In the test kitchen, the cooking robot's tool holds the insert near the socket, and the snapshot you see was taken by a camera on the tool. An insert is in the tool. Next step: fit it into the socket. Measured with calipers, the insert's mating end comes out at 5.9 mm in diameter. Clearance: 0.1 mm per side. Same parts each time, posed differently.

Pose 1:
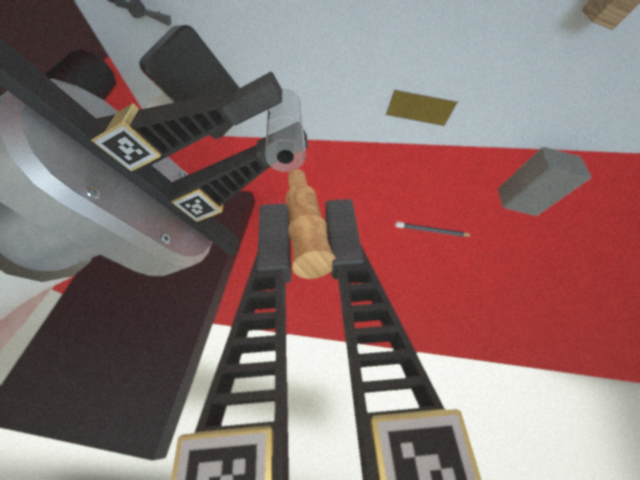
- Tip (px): (296, 176)
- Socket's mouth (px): (285, 157)
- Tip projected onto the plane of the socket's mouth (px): (296, 170)
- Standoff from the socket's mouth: 3 mm

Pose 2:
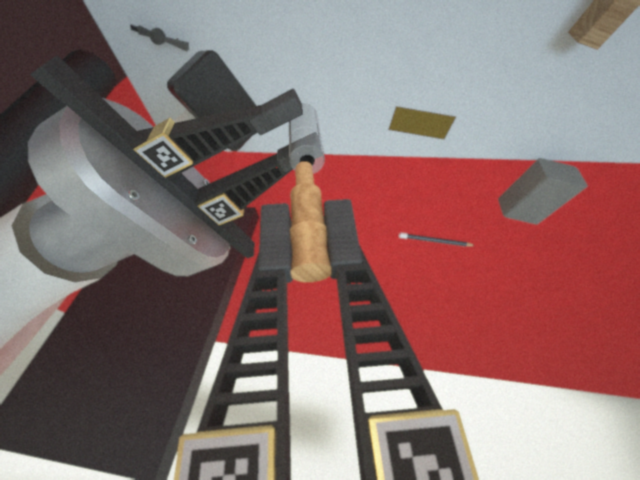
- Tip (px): (303, 167)
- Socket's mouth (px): (307, 161)
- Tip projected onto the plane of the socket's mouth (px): (302, 148)
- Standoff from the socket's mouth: 12 mm

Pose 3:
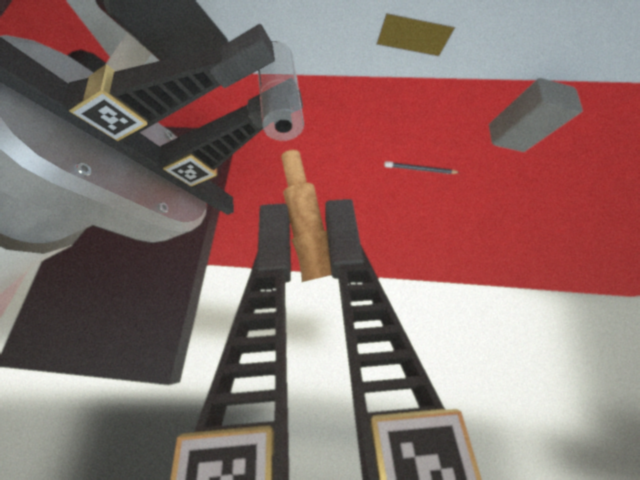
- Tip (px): (290, 154)
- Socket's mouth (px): (283, 126)
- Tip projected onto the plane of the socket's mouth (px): (286, 127)
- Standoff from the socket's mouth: 12 mm

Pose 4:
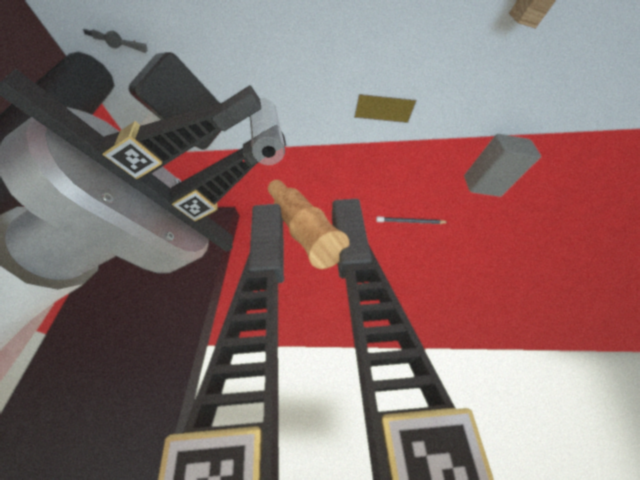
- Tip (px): (275, 187)
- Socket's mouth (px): (268, 151)
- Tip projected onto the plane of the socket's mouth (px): (269, 144)
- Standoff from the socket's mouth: 27 mm

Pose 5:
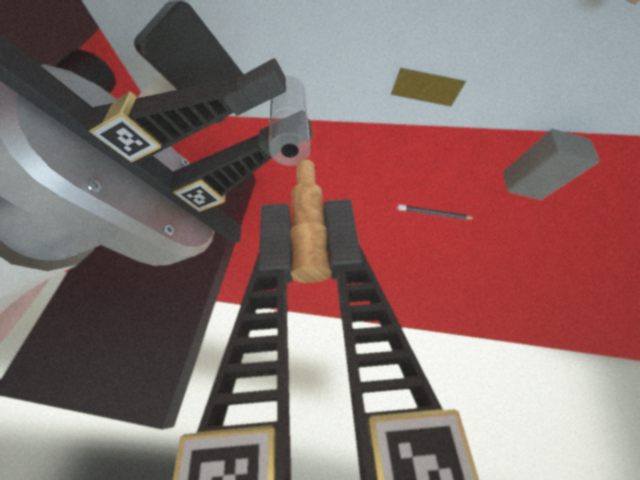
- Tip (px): (305, 165)
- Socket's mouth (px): (289, 150)
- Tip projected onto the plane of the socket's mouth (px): (305, 160)
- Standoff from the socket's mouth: 3 mm

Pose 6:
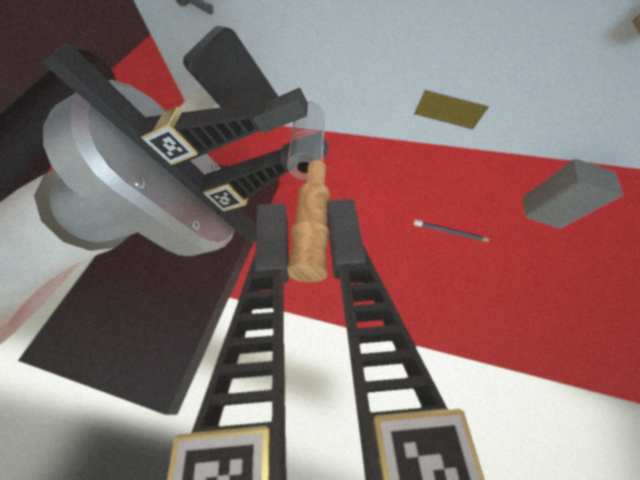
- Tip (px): (317, 166)
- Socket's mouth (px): (304, 167)
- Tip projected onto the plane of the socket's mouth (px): (318, 149)
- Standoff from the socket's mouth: 9 mm

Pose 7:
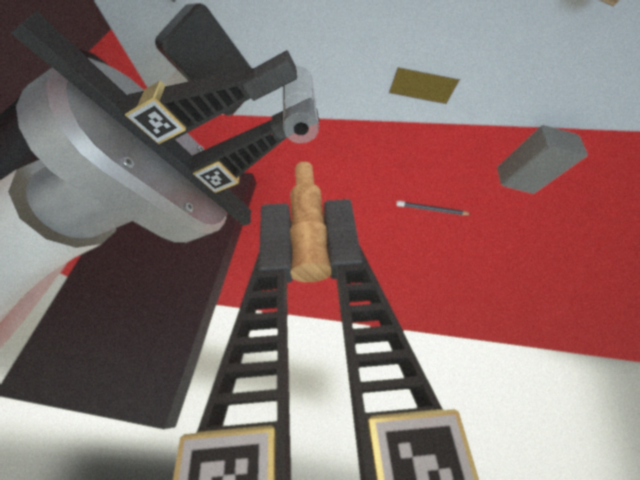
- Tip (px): (303, 167)
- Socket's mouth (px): (301, 129)
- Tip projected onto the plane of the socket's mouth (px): (301, 129)
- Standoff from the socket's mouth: 21 mm

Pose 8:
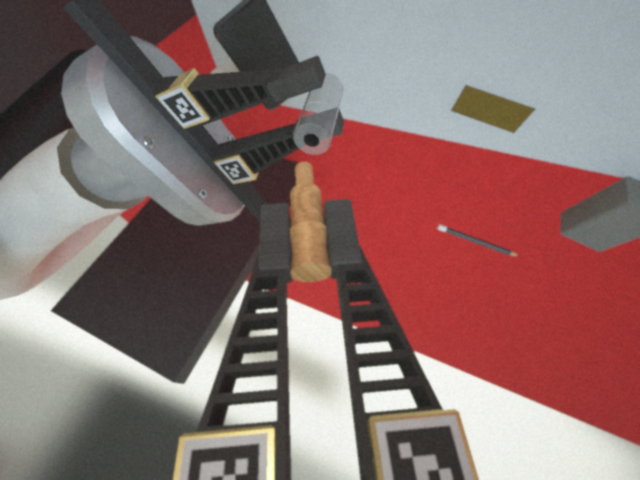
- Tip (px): (303, 167)
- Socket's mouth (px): (311, 140)
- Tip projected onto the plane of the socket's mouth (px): (311, 143)
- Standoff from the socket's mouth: 13 mm
